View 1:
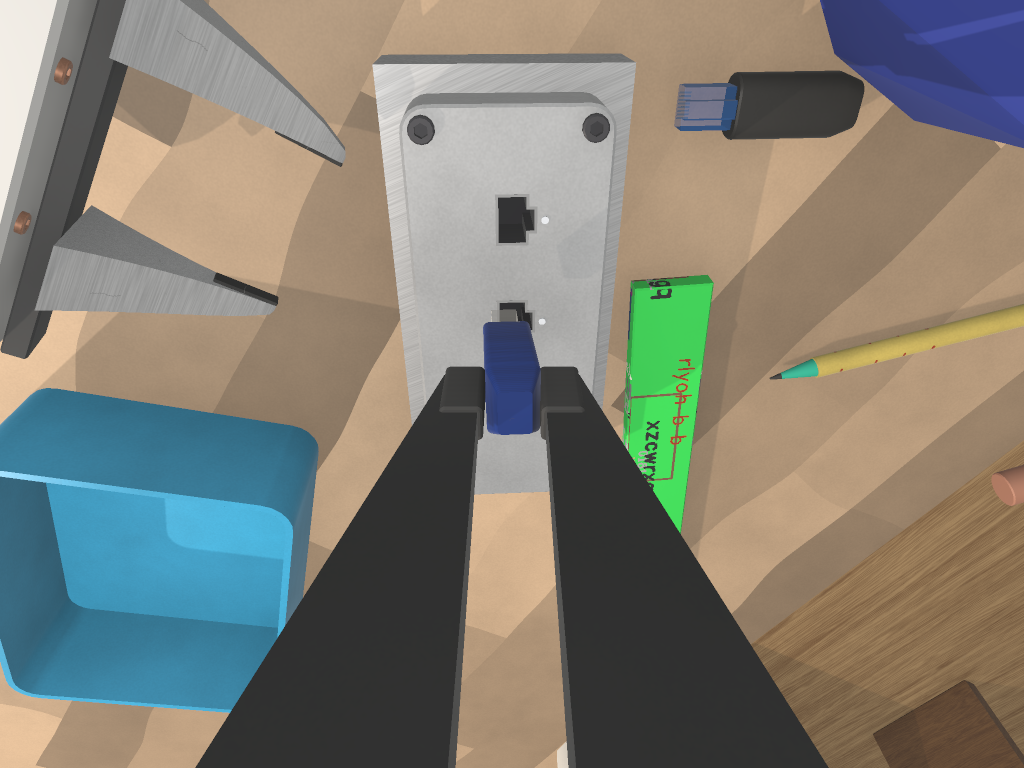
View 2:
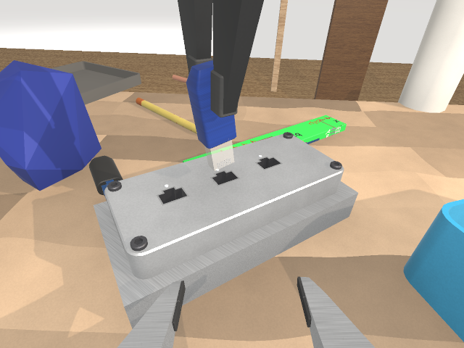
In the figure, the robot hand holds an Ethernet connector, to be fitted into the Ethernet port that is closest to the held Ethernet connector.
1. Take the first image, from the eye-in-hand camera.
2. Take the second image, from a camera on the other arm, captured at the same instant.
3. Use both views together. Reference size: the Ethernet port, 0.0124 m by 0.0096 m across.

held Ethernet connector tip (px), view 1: [503, 329]
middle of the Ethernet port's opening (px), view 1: [512, 321]
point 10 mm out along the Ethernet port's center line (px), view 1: [514, 338]
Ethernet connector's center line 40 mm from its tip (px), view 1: [512, 394]
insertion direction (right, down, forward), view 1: [-0.05, -0.55, 0.83]
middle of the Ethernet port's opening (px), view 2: [225, 178]
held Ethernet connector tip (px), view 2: [221, 163]
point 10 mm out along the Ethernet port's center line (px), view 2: [225, 162]
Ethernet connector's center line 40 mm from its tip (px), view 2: [209, 87]
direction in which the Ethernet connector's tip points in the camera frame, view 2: [0.10, 0.76, 0.64]
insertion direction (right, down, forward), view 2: [-0.03, 0.81, 0.58]
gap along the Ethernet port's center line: 12 mm
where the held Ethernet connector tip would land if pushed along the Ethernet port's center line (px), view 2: [221, 183]
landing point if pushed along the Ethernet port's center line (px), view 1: [501, 309]
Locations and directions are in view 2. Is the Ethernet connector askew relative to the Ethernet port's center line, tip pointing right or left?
right
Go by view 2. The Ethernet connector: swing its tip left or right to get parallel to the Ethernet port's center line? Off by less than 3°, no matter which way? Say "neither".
left
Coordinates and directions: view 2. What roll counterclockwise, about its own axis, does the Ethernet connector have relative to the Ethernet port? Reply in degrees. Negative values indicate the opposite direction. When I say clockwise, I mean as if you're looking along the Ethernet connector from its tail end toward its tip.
0
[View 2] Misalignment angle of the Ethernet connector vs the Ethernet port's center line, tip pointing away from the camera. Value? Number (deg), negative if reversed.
4
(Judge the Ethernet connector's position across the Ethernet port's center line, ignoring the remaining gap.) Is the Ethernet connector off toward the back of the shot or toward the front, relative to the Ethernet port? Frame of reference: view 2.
Toward the front
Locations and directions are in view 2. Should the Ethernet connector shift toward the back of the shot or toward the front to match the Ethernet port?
Toward the back
